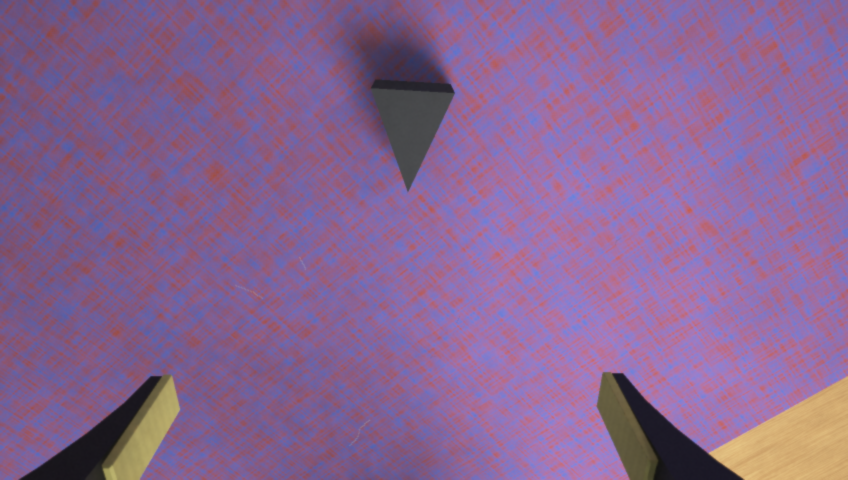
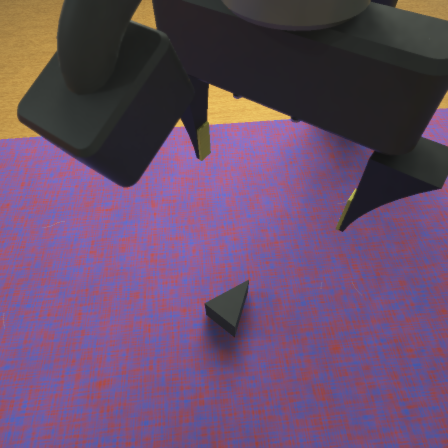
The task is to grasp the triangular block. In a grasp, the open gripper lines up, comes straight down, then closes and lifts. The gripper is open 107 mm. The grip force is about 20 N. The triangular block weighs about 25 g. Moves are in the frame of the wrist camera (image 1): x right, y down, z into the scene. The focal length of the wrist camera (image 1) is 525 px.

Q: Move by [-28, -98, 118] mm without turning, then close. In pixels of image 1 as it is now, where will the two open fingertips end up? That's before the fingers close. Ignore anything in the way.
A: [234, 113] and [459, 114]

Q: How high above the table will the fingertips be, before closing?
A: 16 mm

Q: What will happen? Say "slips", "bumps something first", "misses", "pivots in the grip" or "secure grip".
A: secure grip

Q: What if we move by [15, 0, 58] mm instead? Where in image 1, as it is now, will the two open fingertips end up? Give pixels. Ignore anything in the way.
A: [292, 345] and [585, 343]

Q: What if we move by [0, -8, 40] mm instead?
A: [233, 333] and [559, 331]

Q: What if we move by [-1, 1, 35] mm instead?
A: [223, 363] and [558, 361]

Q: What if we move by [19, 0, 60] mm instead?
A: [306, 344] and [596, 342]

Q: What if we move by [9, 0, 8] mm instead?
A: [223, 383] and [622, 380]

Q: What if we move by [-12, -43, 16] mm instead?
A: [160, 224] and [537, 223]

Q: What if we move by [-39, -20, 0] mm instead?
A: [22, 313] and [446, 311]

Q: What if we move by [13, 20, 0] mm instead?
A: [228, 470] and [649, 466]
